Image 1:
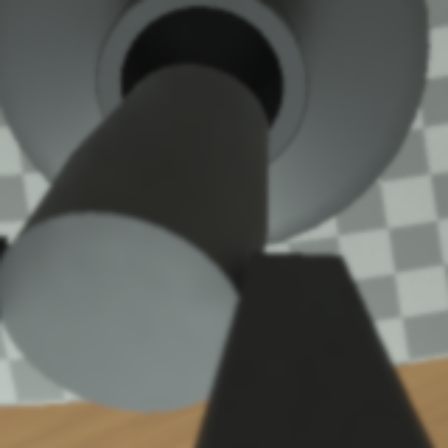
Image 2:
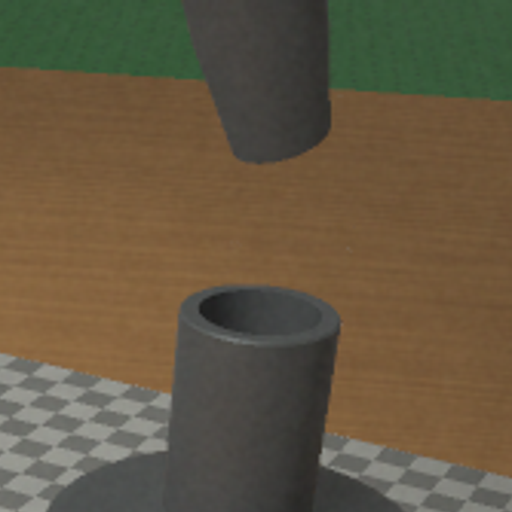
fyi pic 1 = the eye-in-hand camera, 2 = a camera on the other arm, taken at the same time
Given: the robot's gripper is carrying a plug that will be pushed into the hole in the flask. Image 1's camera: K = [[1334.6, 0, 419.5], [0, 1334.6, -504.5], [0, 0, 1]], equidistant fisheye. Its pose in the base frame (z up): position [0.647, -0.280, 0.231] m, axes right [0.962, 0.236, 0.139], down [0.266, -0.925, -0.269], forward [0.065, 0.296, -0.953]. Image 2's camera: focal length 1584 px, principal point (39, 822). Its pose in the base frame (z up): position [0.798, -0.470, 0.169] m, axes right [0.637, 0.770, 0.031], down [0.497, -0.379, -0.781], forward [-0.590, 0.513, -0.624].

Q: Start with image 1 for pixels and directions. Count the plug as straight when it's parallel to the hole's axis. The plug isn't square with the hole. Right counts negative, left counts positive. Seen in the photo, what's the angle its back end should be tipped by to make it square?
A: -10°
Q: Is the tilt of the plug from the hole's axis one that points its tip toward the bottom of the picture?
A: No
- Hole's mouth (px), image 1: (201, 85)
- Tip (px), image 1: (196, 128)
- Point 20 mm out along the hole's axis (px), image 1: (197, 120)
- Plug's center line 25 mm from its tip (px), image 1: (132, 285)
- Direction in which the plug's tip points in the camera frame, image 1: [0.04, -0.03, 1.00]
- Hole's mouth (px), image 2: (260, 312)
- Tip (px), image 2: (280, 137)
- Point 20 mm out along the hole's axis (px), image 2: (278, 165)
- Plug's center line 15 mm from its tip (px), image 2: (259, 23)
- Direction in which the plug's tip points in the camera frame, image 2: [0.29, 0.65, 0.70]
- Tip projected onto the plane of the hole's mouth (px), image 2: (259, 312)
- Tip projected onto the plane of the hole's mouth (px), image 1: (201, 85)
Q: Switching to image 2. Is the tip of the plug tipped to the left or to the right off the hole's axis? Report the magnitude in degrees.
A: Right, 17 degrees
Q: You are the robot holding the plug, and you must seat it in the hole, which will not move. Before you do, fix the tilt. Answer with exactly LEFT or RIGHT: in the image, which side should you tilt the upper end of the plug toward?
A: RIGHT
